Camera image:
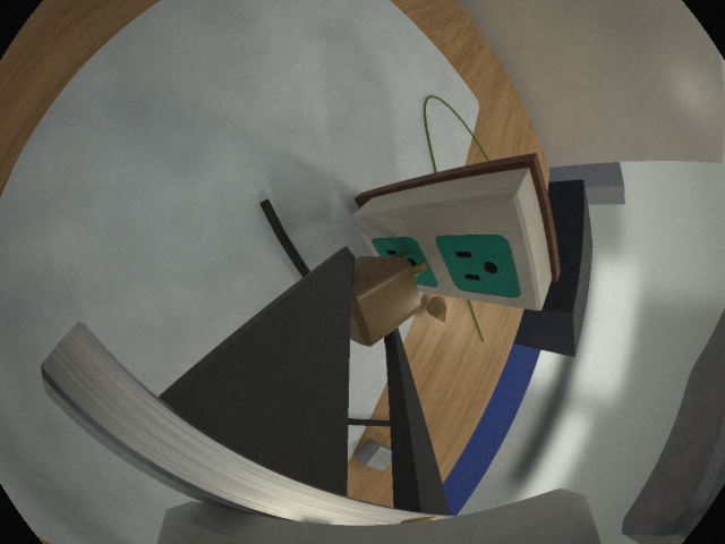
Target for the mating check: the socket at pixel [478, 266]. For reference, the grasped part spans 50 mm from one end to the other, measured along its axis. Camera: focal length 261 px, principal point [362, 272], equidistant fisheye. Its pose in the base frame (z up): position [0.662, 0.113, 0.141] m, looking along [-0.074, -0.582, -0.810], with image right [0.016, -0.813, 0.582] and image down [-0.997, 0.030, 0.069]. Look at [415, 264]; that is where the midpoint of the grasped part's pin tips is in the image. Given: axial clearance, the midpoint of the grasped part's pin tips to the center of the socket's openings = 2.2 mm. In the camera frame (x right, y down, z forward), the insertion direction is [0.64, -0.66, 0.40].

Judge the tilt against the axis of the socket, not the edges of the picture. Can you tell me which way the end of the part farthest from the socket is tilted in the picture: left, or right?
Left

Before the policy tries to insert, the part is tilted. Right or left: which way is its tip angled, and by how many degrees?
Right, 13 degrees

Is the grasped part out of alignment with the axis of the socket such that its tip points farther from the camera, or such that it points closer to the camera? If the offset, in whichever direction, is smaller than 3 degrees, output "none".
farther

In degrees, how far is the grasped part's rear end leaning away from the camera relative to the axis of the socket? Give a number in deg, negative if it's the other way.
-12

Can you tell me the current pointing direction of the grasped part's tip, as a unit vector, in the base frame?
[0.38, -0.93, 0.00]

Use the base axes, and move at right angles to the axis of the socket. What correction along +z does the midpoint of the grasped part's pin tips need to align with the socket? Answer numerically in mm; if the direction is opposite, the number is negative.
34.5

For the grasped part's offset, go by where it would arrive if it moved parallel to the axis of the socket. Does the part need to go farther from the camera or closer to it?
Closer to the camera, by 24.9 mm.

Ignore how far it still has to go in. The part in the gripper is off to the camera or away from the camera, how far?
Away from the camera, 24.9 mm.

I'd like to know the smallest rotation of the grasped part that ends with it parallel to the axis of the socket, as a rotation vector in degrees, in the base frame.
[0, 0, 18]

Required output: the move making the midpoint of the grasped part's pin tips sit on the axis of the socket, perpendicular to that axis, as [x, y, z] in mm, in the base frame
[-0.5, -0.4, 34.5]

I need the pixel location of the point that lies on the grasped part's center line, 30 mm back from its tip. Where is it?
[370, 291]

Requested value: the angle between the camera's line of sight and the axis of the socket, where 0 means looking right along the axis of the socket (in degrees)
50 degrees

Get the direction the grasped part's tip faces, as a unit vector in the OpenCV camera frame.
[0.76, -0.40, 0.51]

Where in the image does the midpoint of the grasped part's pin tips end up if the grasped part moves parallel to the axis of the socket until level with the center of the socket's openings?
[417, 262]

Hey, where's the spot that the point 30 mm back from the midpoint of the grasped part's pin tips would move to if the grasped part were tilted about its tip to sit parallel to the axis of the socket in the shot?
[378, 308]
